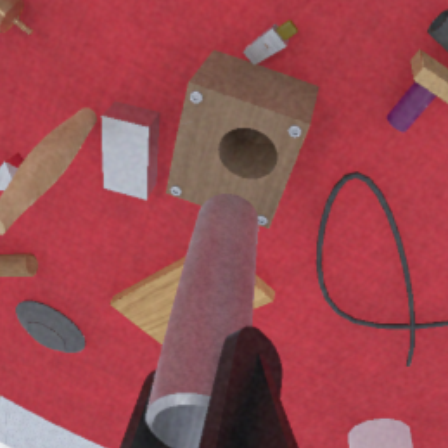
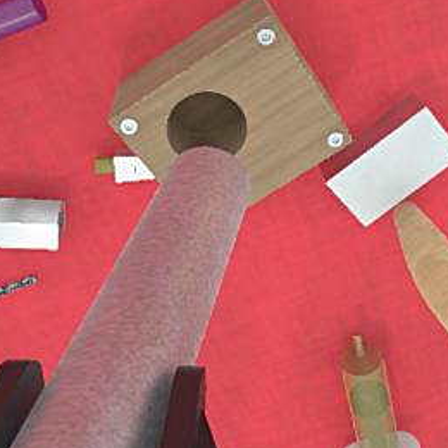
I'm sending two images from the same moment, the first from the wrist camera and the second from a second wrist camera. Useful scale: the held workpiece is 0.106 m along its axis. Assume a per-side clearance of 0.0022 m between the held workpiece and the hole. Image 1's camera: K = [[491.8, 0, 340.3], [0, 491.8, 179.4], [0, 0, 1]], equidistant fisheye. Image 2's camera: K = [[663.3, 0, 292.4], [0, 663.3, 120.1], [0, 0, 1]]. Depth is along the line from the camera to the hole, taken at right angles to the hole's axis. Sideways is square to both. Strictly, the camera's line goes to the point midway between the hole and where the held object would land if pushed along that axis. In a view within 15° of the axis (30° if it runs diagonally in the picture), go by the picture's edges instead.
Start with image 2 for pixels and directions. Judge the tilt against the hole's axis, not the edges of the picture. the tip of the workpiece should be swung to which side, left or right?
left

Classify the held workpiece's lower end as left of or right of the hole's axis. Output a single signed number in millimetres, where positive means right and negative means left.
0.3

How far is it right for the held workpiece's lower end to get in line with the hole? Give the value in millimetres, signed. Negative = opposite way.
-0.3

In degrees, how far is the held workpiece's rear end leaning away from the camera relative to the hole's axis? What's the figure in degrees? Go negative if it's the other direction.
3.0
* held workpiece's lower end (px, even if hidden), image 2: [210, 180]

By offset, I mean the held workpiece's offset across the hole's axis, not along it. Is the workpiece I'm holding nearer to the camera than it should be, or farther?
It's nearer than it should be.

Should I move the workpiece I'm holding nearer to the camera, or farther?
I should move it farther.
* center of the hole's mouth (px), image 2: [207, 129]
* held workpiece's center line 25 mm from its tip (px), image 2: [189, 228]
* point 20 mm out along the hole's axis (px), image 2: [208, 153]
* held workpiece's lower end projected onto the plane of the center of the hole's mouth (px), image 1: [251, 158]
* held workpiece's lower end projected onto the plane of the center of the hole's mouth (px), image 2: [207, 122]
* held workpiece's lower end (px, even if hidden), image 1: [228, 219]
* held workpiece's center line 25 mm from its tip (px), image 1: [222, 251]
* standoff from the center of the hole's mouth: 45.4 mm
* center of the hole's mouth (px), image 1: [247, 154]
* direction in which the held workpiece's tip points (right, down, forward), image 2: [0.12, -0.43, 0.89]

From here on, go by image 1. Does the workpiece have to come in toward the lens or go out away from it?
in

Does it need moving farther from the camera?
No.

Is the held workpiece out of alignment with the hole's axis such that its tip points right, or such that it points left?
left

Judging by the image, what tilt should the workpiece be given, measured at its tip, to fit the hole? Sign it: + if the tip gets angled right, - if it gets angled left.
4.6°

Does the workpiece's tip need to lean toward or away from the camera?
It needs to lean toward the camera.

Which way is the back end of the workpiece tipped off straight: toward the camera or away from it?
The back end is tipped toward the camera.
